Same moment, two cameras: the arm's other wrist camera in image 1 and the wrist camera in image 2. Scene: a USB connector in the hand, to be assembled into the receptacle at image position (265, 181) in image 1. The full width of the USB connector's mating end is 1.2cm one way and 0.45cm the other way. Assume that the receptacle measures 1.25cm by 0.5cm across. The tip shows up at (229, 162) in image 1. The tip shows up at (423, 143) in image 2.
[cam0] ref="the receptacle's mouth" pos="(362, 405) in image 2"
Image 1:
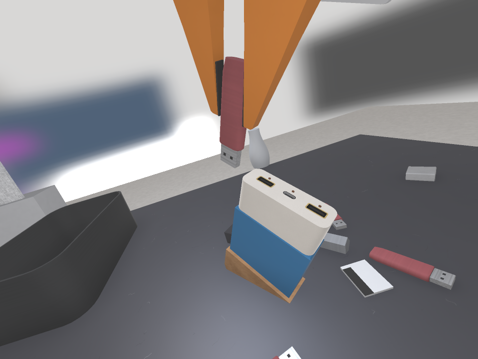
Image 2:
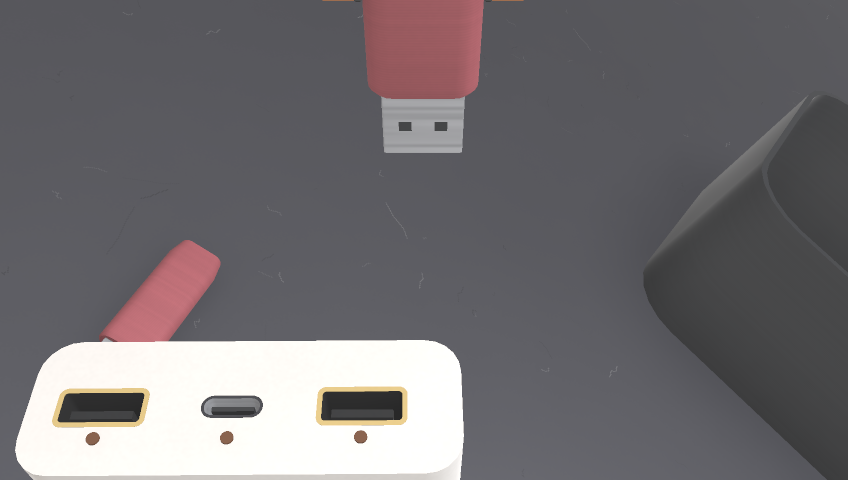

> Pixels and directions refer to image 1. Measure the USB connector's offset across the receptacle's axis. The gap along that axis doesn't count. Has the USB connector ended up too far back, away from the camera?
No
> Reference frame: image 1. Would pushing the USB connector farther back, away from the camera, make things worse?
No
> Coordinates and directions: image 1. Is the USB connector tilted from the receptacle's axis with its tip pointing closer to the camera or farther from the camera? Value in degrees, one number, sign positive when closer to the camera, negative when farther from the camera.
0
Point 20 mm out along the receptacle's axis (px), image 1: (270, 158)
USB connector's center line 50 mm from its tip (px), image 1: (237, 69)
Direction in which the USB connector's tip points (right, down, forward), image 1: [-0.08, 0.78, 0.62]
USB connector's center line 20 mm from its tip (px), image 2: (423, 38)
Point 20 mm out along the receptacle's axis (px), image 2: (353, 336)
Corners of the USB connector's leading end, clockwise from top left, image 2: (384, 133), (461, 133), (462, 153), (383, 153)
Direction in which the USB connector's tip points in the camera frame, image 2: [0.00, 0.63, 0.77]
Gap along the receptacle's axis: 25.7 mm
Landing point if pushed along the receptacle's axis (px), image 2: (423, 246)
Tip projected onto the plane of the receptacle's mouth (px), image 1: (227, 194)
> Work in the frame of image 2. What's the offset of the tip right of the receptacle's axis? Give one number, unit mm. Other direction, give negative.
11.4
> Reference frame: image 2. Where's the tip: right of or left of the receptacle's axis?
Right
